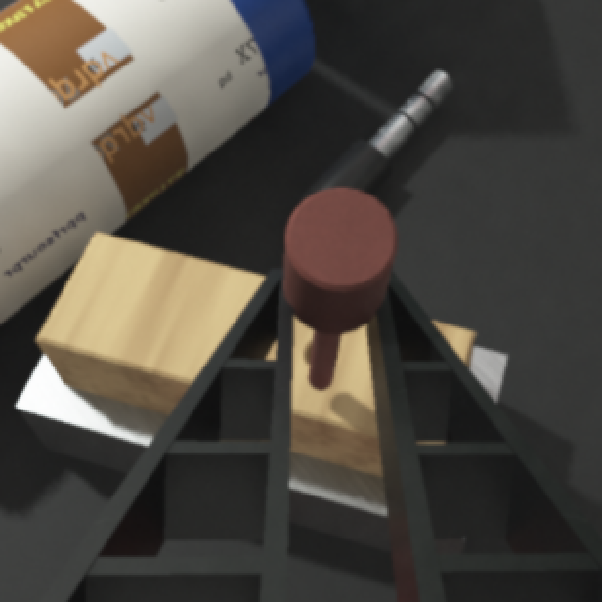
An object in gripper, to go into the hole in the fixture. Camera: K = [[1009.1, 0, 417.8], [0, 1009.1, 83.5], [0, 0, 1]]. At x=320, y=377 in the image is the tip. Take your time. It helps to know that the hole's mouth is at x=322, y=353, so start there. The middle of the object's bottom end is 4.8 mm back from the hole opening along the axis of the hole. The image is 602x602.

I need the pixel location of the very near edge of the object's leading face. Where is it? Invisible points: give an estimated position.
x=322, y=390

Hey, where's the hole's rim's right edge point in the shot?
x=338, y=351

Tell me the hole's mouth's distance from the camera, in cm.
17.4 cm

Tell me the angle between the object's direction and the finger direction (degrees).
46

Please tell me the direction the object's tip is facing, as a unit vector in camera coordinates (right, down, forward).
[-0.13, 0.54, 0.83]

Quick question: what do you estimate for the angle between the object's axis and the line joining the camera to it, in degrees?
17

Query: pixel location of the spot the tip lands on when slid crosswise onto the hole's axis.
x=320, y=341

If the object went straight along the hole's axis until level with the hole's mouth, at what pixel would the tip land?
x=322, y=390

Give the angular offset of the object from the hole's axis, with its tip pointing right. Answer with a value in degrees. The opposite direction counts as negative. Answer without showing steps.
-5

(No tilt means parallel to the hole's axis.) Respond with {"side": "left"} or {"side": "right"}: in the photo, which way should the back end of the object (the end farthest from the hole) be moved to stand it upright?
{"side": "left"}

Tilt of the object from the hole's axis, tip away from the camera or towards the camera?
away

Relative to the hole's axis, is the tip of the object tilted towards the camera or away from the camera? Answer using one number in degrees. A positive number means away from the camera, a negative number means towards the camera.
7

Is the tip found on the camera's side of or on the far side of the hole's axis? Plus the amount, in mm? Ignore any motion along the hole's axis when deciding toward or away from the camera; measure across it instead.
6.2 mm to the camera's side

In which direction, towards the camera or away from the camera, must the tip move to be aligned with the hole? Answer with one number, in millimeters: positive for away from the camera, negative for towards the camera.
6.2

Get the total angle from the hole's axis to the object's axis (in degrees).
9
